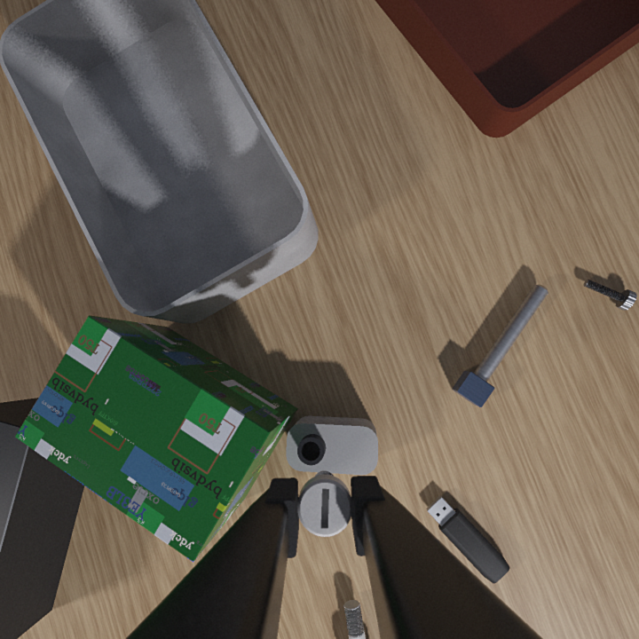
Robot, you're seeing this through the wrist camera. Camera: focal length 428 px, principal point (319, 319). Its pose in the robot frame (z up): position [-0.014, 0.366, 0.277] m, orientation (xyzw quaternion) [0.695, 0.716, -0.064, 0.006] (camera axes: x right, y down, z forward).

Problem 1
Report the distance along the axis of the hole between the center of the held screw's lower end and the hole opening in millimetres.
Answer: Unclear when looking along the axis: probably 38 to 64 mm. A look from the side would settle it.

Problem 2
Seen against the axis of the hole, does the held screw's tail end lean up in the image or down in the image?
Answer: up

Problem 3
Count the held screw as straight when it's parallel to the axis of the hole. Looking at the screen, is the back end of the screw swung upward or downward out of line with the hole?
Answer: upward

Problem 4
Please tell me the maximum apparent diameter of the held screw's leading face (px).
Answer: 24 px

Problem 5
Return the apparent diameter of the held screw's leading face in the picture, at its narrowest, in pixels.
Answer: 23 px

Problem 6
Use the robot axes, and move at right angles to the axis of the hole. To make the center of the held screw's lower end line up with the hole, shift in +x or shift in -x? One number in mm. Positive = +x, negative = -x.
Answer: -1

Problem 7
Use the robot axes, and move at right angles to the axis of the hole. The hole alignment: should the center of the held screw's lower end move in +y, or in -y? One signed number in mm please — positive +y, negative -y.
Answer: -12

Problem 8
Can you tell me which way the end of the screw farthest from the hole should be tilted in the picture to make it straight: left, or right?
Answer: Left

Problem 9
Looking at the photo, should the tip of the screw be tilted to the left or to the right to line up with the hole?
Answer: To the right.

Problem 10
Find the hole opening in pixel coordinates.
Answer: (310, 451)

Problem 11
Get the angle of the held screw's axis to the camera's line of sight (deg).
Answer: 14 degrees

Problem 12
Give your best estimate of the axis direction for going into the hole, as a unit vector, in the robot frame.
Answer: [0.00, 0.00, -1.00]

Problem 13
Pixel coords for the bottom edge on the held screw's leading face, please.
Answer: (324, 494)

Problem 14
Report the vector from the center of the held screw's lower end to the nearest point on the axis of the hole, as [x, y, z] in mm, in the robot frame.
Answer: [-0.8, -12.0, 0.0]

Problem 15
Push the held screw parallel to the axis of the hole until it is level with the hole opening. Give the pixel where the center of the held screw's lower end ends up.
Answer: (332, 454)

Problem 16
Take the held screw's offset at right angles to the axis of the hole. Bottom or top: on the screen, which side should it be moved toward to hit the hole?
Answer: top

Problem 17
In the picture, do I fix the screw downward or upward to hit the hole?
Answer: Fix it upward in the picture.

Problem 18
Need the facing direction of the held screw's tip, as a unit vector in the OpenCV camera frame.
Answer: [0.00, 0.12, 0.99]

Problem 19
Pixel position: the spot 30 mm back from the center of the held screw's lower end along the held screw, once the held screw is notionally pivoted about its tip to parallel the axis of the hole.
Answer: (316, 507)

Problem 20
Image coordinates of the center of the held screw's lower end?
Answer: (324, 482)

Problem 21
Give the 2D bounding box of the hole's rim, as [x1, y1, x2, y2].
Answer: [301, 441, 320, 460]

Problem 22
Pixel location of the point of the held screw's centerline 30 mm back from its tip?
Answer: (324, 504)
